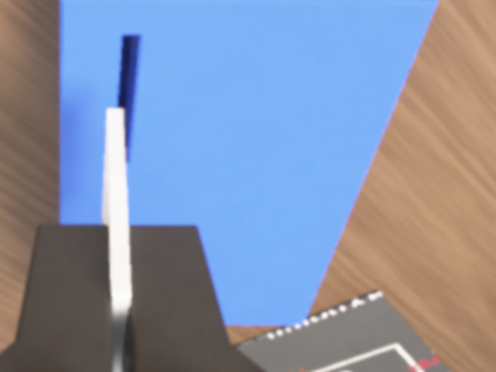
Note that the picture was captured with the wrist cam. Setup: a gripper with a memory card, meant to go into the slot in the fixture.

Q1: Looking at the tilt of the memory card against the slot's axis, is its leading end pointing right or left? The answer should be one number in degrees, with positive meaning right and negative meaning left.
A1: 0
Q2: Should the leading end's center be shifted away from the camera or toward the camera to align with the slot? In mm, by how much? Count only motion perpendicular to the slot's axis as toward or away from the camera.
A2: Toward, 5.0 mm
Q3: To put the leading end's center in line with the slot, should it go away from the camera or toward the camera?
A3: Toward
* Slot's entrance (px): [125, 105]
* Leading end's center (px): [111, 170]
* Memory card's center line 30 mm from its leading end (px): [116, 338]
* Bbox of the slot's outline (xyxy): [112, 36, 140, 164]
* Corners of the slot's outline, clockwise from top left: [122, 36], [140, 36], [128, 164], [112, 163]
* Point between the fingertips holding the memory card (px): [115, 265]
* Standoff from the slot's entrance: 8.5 mm
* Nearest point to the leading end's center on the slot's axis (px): [127, 144]
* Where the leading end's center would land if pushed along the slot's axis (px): [110, 131]
